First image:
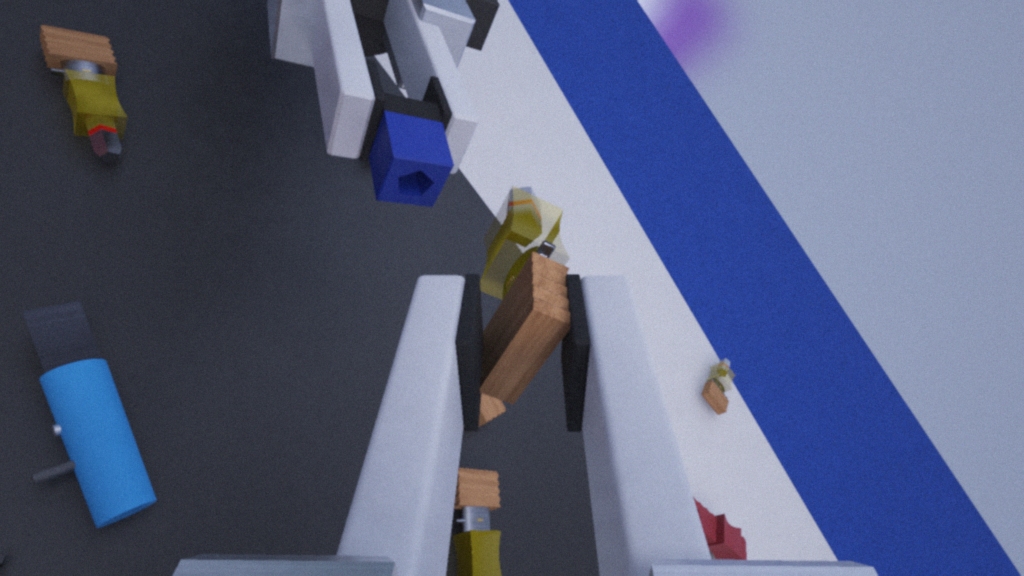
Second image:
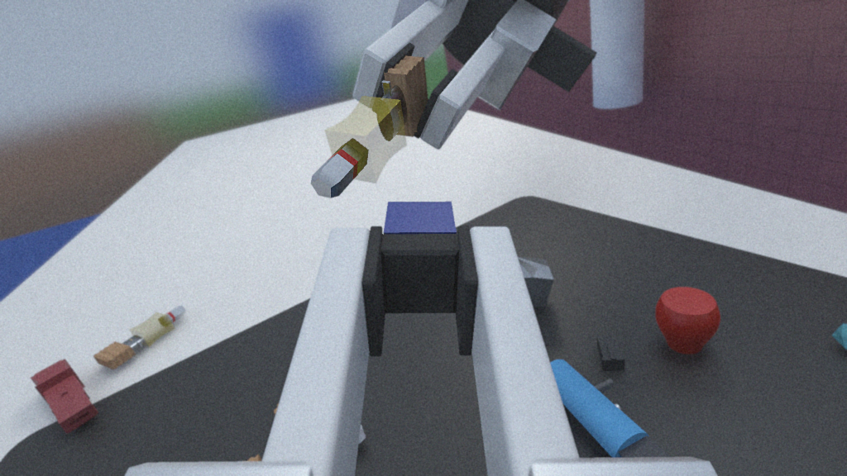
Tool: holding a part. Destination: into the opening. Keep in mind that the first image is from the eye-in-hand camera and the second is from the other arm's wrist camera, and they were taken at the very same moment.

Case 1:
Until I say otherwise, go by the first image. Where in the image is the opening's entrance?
(414, 184)
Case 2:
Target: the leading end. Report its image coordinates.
(522, 197)
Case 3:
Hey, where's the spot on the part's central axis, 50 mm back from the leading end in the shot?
(522, 316)
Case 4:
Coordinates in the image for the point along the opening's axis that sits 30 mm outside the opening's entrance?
(436, 282)
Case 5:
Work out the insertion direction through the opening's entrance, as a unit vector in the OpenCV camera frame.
[-0.25, -0.84, 0.48]
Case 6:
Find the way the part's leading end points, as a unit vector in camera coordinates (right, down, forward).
[0.02, -0.57, 0.82]
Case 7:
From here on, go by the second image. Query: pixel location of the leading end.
(321, 188)
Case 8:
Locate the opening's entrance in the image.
(419, 229)
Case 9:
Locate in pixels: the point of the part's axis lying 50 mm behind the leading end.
(404, 100)
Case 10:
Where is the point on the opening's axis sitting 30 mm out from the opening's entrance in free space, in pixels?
(419, 184)
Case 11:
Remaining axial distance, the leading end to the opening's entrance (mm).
7.5 mm
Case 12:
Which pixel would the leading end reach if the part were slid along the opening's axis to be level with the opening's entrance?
(315, 200)
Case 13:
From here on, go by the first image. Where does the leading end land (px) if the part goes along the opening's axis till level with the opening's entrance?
(515, 175)
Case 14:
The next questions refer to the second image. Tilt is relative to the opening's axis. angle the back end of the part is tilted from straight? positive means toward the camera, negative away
+22.3°
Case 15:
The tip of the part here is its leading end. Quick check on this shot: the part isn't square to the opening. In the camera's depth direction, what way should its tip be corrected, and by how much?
Toward the camera, 22.3°
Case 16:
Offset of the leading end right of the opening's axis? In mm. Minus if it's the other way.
-26.8
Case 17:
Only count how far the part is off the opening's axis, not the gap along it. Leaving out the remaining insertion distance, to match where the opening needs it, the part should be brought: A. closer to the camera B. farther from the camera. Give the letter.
B
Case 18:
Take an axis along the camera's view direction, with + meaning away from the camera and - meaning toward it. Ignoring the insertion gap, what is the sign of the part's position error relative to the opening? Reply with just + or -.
-
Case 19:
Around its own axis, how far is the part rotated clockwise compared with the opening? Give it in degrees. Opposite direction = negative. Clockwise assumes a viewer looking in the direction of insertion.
2.7
